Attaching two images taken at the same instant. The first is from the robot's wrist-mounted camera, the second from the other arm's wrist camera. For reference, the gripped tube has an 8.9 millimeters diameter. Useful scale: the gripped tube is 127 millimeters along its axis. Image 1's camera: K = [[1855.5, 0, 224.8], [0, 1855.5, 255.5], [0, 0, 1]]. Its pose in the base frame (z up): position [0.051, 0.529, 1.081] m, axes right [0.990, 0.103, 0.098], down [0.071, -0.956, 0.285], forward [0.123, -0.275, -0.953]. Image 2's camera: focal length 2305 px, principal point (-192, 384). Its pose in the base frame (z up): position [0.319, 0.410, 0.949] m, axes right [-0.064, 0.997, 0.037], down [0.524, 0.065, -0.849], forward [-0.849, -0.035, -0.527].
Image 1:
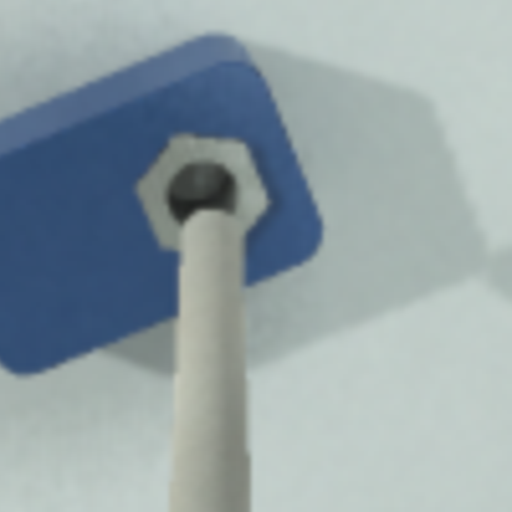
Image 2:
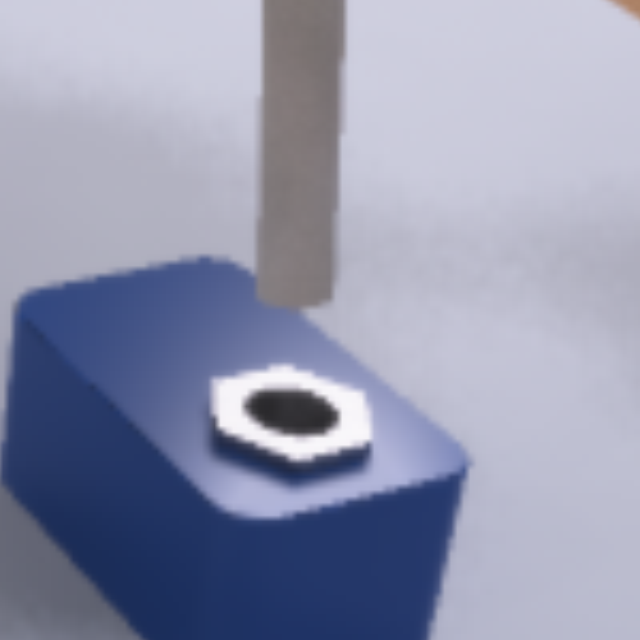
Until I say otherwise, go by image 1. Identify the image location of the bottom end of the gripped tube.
(212, 237)

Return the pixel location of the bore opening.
(202, 195)

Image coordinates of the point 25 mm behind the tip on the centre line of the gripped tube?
(211, 305)

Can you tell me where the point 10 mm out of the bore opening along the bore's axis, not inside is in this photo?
(208, 212)

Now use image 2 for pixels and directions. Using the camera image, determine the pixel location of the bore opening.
(291, 411)

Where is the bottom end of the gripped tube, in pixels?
(294, 293)

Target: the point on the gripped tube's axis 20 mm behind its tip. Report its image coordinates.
(300, 130)

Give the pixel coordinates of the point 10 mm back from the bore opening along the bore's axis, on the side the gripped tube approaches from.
(303, 339)

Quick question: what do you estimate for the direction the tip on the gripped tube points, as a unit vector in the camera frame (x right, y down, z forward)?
[0.06, 0.89, 0.45]

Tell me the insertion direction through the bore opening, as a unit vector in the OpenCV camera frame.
[-0.04, 0.85, 0.53]

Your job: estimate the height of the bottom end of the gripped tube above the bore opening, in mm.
16

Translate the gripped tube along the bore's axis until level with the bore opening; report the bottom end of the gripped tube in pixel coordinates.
(274, 410)

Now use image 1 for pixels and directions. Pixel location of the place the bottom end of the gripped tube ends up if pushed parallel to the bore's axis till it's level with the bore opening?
(202, 208)

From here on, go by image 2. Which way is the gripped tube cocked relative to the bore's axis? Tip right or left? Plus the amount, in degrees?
7° right

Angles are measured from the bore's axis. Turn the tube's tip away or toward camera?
away

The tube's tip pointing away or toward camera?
toward

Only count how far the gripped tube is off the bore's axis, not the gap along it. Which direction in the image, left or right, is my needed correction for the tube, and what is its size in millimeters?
Right, 2 mm

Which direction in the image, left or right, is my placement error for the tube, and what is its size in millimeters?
Left, 2 mm
